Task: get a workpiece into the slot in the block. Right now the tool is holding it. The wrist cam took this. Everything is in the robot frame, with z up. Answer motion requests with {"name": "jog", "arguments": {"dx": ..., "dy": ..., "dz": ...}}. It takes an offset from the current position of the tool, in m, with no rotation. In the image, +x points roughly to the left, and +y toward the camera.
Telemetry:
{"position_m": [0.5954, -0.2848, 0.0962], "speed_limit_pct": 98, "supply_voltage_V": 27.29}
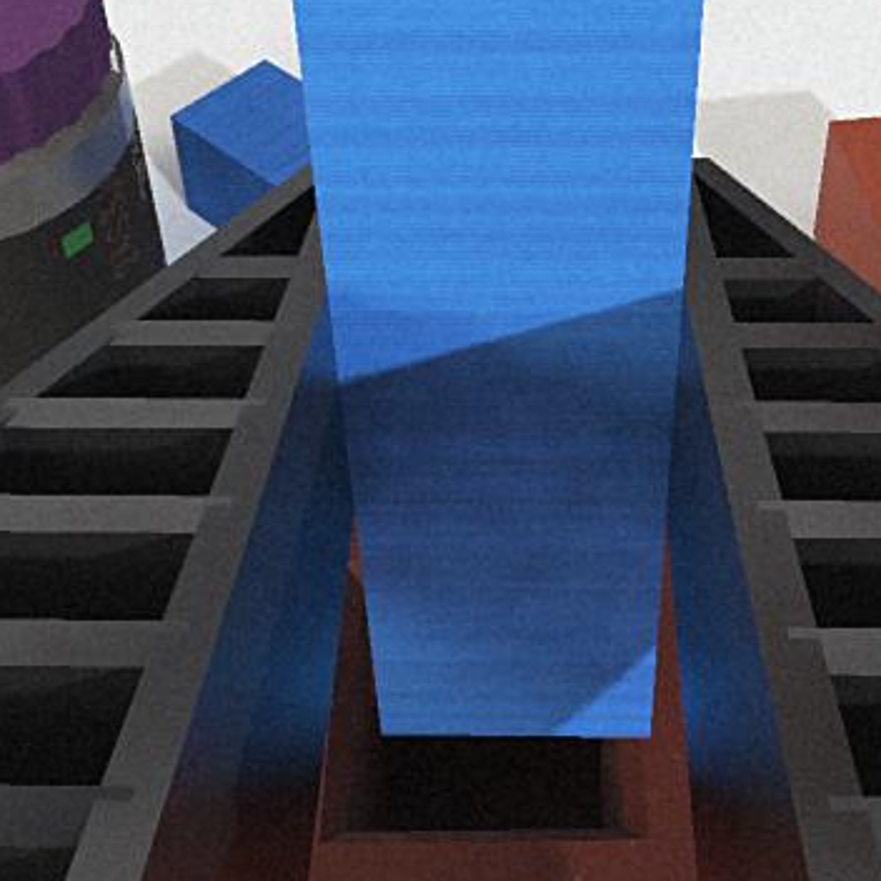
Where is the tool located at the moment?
[0.5954, -0.2848, 0.0962]
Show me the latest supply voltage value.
27.29 V
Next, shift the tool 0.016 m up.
{"name": "jog", "arguments": {"dx": 0.0000, "dy": 0.0000, "dz": 0.0160}}
